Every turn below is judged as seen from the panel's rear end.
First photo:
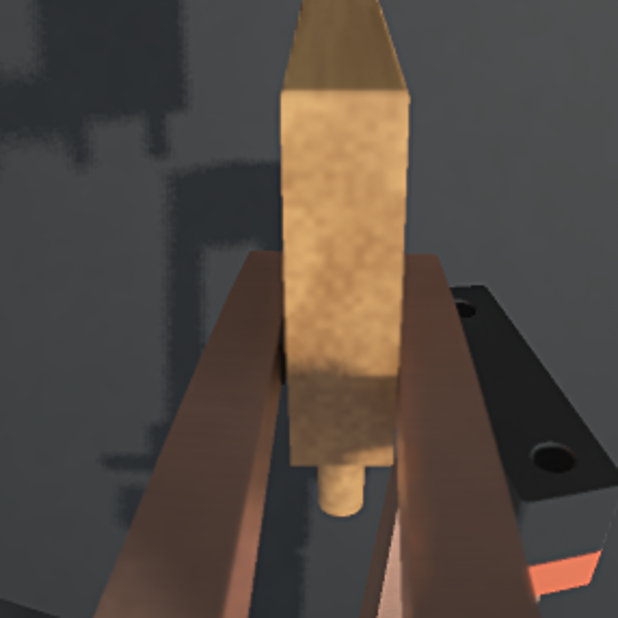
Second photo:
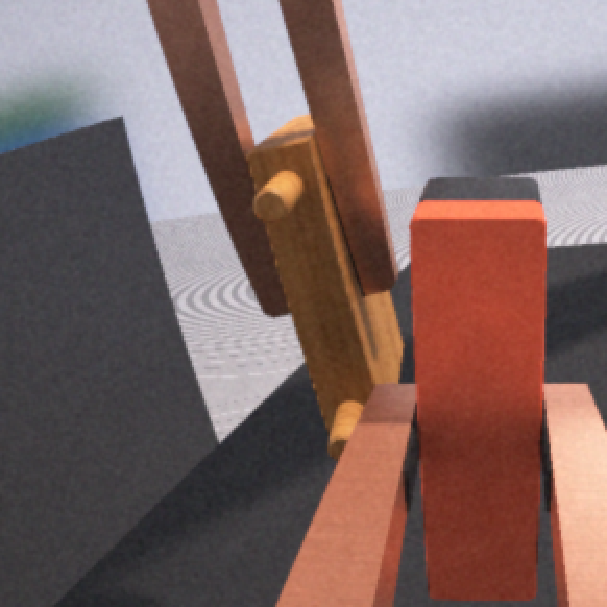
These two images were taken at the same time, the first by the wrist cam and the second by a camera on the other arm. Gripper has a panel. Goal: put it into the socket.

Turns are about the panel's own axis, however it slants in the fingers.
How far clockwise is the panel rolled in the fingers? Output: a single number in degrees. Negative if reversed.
-2

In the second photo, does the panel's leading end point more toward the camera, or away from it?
toward
